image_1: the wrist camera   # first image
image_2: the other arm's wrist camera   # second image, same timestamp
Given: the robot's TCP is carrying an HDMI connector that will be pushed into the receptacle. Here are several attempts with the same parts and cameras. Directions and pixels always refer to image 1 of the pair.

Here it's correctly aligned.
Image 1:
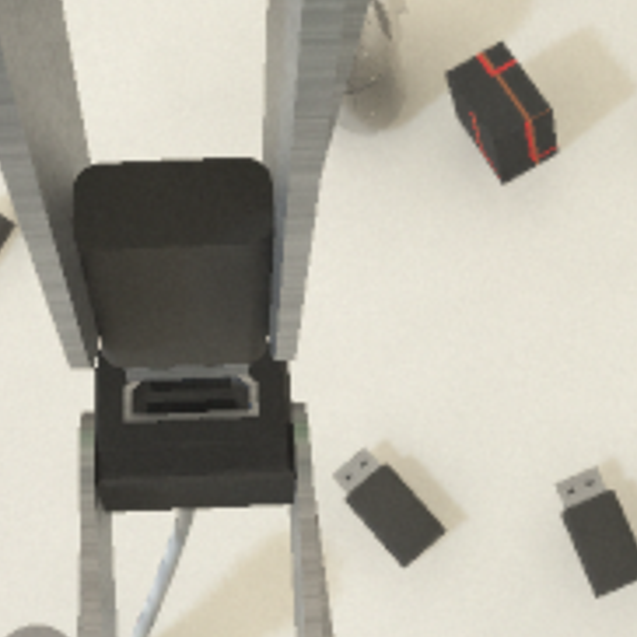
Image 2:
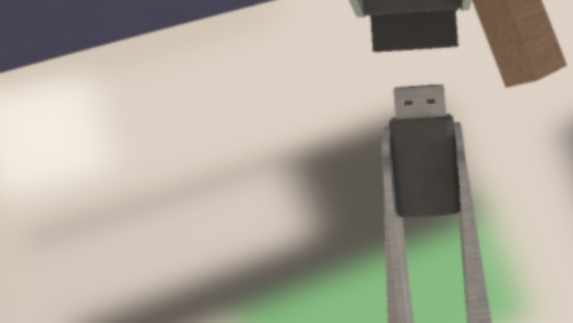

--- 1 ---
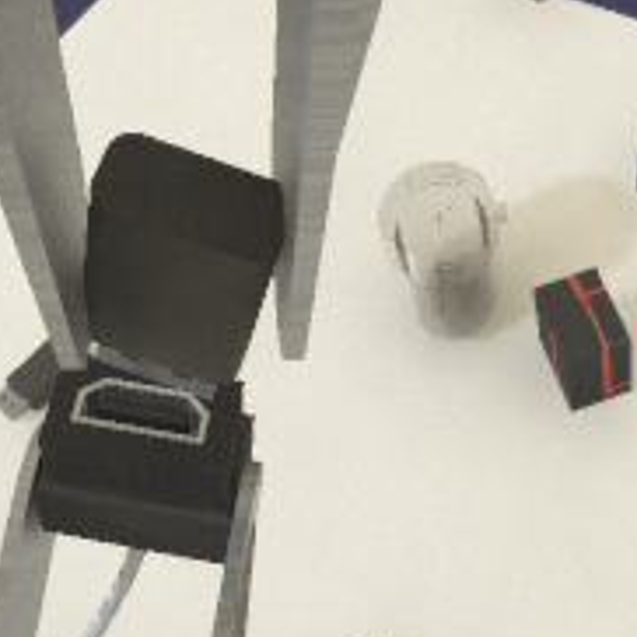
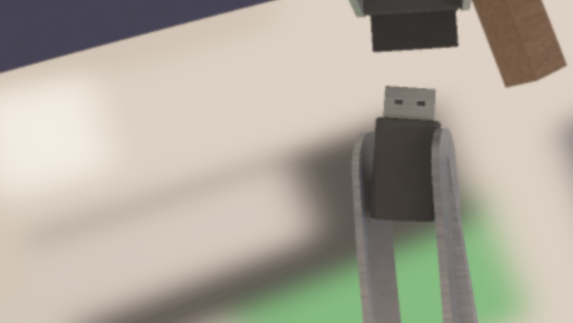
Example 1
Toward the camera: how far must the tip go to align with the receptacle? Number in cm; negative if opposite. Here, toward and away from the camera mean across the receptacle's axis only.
-0.1
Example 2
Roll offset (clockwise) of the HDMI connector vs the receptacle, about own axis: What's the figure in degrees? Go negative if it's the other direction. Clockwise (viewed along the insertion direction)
7
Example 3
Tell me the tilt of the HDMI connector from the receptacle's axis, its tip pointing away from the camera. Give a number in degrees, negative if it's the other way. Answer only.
9
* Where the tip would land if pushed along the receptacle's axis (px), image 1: [161, 411]

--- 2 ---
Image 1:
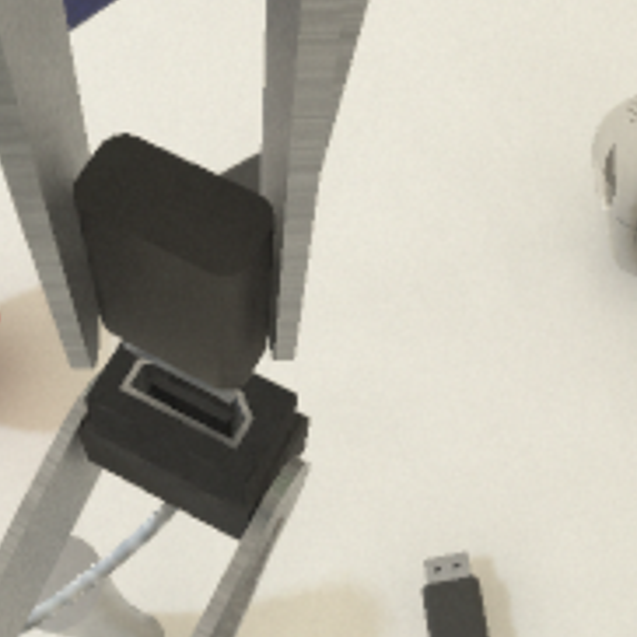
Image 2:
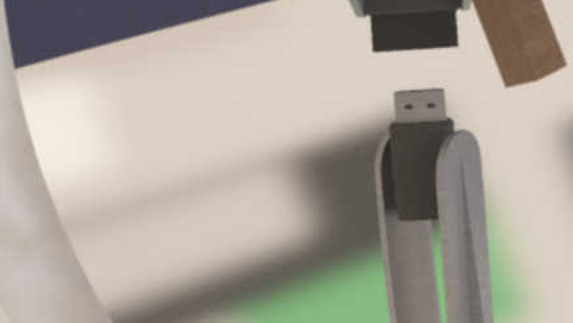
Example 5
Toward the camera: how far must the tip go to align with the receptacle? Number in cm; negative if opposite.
0.0
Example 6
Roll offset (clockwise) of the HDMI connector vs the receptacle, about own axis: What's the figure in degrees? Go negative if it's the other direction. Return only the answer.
0
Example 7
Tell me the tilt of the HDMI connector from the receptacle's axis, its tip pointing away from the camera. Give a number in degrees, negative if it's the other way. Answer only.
0
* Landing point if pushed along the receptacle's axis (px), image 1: [190, 396]

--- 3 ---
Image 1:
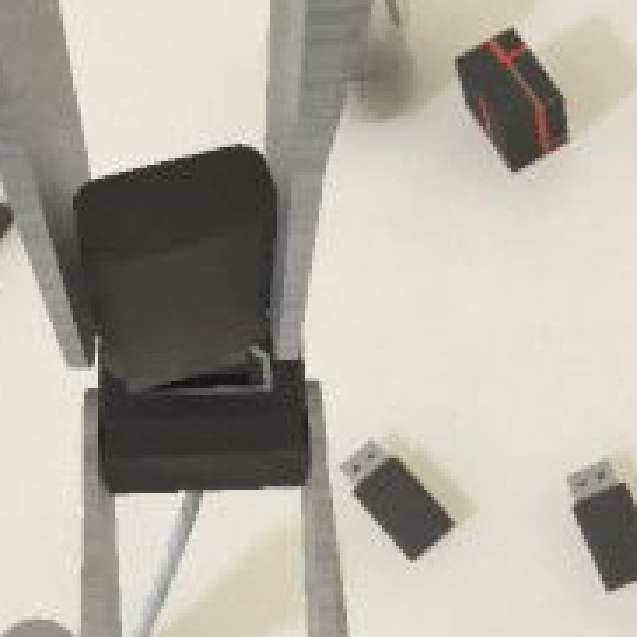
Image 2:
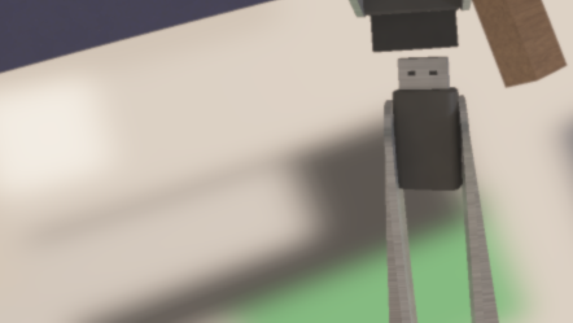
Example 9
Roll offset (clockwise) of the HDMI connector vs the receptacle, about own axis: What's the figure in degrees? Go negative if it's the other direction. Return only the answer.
-14
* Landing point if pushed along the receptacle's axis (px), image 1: [183, 368]

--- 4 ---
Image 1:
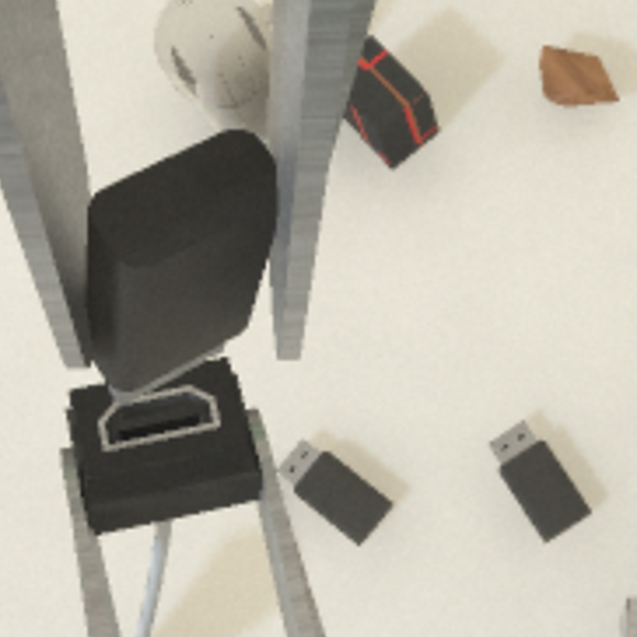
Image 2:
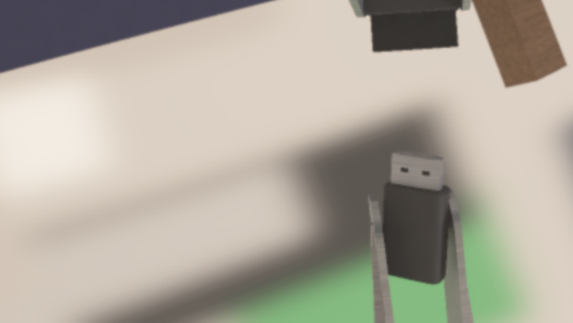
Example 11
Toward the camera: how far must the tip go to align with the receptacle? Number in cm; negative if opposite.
-0.5
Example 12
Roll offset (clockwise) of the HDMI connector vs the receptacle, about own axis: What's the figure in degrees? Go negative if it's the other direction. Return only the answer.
-20
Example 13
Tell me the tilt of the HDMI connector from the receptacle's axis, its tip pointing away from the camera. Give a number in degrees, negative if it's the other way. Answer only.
0
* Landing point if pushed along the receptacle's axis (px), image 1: [174, 445]
